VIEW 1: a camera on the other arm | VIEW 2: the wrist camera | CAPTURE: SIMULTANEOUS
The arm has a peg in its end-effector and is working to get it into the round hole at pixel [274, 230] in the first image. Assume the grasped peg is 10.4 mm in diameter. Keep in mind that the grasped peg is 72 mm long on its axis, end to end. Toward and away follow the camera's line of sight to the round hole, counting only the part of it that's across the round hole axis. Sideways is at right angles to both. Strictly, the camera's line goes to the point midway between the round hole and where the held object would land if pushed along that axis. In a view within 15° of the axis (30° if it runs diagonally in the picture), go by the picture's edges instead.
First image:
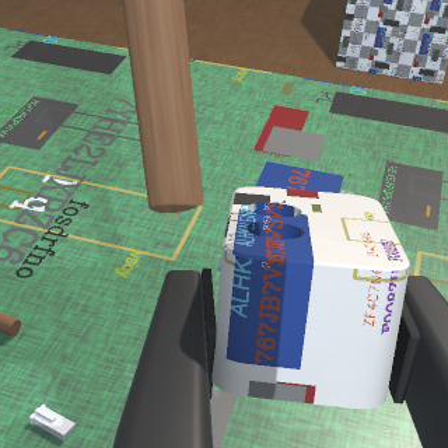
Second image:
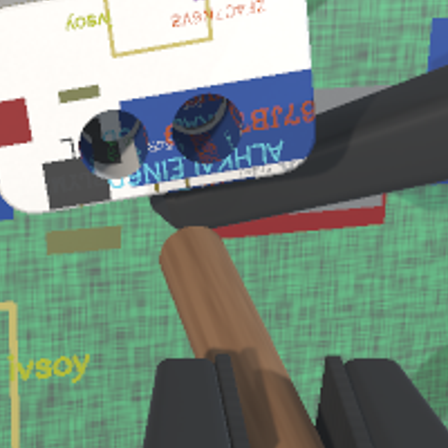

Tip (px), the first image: (176, 203)
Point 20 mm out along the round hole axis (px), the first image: (286, 119)
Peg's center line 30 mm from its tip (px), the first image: (157, 40)
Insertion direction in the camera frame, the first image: [-0.05, 0.93, 0.35]
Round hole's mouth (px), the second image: (207, 129)
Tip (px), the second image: (192, 256)
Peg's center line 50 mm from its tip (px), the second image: (273, 441)
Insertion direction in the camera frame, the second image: [0.02, -0.43, 0.90]
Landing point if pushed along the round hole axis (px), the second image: (190, 251)
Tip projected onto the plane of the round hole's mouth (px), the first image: (175, 214)
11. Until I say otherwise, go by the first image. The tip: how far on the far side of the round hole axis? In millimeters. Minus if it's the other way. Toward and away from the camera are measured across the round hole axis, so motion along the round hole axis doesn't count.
5.4
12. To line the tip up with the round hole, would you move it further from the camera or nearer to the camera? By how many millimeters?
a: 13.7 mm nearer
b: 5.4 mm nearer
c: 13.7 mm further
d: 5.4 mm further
b
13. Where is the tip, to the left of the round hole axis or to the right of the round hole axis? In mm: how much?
Left, 18.6 mm
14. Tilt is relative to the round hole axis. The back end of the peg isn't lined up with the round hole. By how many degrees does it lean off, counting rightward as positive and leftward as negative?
-9°
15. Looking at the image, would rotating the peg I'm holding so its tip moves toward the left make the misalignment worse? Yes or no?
No
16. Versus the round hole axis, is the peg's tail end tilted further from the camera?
No
